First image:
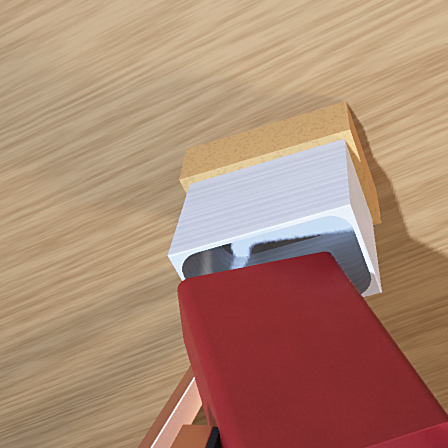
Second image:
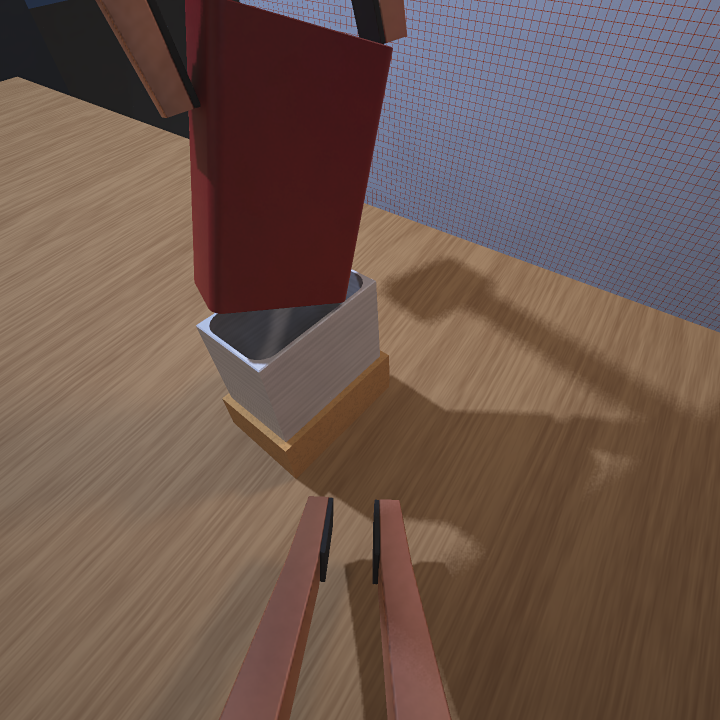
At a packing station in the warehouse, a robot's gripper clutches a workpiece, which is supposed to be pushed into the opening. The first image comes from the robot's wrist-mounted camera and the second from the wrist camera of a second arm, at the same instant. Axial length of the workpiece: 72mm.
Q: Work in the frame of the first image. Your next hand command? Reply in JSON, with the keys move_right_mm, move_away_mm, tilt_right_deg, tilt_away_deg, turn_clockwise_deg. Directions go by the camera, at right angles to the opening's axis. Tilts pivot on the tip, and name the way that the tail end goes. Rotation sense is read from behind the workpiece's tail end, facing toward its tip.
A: {"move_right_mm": 4.7, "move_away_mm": -2.4, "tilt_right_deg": -19, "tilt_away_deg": 7, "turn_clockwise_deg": -19}

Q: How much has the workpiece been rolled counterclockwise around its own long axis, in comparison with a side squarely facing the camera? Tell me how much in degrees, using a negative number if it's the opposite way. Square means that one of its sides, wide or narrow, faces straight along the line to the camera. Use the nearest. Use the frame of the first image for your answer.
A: -18.3

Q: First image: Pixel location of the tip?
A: (260, 298)

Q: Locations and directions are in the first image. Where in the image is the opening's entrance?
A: (278, 275)

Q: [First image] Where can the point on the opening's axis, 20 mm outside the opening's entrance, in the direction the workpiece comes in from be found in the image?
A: (274, 320)

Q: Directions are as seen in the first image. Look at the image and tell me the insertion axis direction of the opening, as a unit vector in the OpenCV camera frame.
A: [-0.06, -0.55, 0.83]

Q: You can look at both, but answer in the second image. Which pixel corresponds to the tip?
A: (272, 290)

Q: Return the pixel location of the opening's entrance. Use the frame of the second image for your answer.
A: (288, 301)

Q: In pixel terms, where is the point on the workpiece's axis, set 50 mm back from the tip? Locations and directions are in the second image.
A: (286, 123)

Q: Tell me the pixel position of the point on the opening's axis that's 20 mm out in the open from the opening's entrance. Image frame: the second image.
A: (276, 254)

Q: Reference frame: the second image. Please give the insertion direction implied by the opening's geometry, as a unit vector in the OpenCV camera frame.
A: [0.06, 0.66, 0.75]

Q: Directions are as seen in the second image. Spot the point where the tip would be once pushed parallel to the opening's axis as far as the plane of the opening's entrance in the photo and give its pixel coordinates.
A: (278, 309)

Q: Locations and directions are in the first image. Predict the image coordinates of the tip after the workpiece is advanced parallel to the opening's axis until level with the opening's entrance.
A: (261, 280)

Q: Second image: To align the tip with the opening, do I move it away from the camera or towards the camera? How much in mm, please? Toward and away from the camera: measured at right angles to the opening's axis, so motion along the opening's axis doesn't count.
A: Away, 3.0 mm

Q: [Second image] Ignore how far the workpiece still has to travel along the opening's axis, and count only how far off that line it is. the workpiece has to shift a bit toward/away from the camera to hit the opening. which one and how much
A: away, 3.0 mm
